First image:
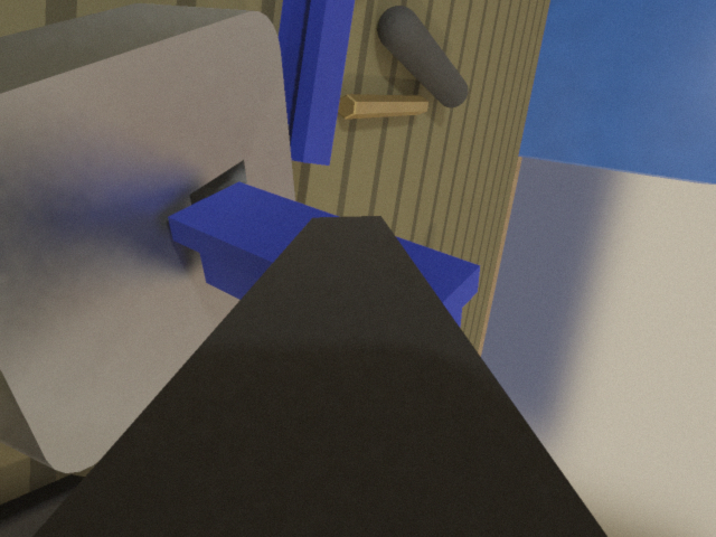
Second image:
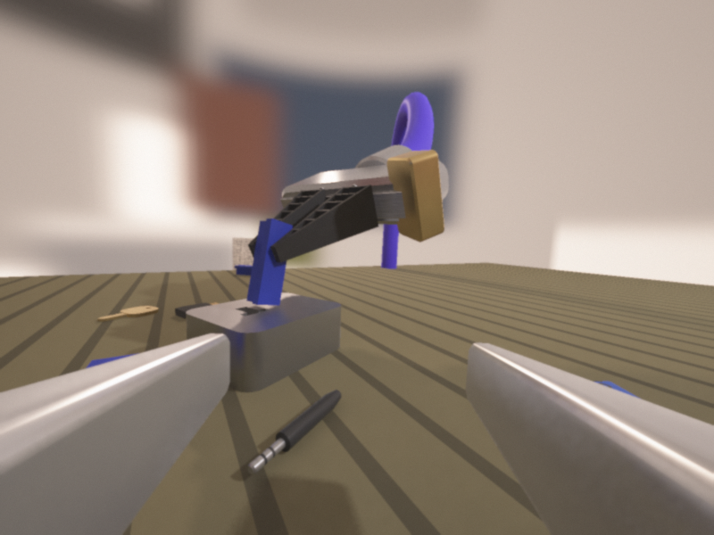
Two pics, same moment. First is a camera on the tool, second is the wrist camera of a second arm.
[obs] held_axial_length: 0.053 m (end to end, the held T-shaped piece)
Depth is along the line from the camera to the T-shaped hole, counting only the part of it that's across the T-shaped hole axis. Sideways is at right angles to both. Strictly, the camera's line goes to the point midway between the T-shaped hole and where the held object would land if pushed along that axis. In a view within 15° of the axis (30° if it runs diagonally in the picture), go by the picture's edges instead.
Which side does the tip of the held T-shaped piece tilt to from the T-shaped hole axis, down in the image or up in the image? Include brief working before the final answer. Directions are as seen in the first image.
Tip at (213, 237)
10 mm back along its center line: (248, 253)
If it were straight, that would be at (255, 248)
The difference has a component of 6.1 px down in the image
At about 5.25 px/mm, that's 6.1 / 5.25 = 1.2 mm
Its back end leans asin(1.2 / 10) = 7° that way, so its tip points up in the image
Answer: Up
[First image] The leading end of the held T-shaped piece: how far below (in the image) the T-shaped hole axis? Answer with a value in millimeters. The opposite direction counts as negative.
+5.1
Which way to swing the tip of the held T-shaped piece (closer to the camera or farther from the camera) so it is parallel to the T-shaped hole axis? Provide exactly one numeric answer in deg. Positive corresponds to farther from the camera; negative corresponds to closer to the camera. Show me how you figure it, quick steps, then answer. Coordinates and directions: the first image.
If it were straight, the held T-shaped piece would be seen about 54° from end-on
It's seen about 45° from end-on
Its back end leans 54 - 45 = 9° closer to the camera, so its tip points farther from the camera
Answer: -9
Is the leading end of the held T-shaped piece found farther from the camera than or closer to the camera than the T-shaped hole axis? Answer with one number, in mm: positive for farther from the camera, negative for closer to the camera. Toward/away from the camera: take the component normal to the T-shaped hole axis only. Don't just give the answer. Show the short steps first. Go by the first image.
The first image: tip at (213, 237), T-shaped hole at (225, 215)
The second image: tip at (260, 302), T-shaped hole at (249, 310)
Let g be the gap along the axis, d the offset away from the first image's camera, and s the offset downward in the first image
s ≈ 5.1 mm
In the first image it looks -1.3 mm out along the axis: 0.81 g + 0.58 d - 0.01 s = -1.3
In the second image it looks 6.5 mm across the axis (right is positive): -1.0 d + 0.01 s = 6.5
Solving: g = 3.1 mm, d = -6.4 mm
Answer: -6.4
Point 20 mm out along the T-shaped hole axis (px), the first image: (307, 234)
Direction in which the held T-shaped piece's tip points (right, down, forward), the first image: [-0.80, -0.32, 0.51]
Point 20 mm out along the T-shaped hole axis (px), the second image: (249, 278)
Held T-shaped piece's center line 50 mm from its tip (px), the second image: (272, 226)
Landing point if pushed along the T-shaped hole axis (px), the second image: (260, 307)
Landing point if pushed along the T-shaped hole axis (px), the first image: (200, 234)
